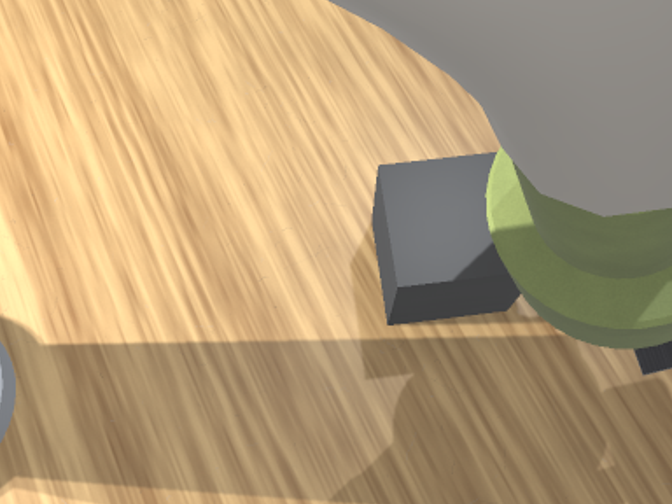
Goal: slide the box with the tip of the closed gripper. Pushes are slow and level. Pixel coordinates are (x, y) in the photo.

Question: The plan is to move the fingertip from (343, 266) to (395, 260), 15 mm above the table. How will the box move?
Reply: It slides along with almost no turn.
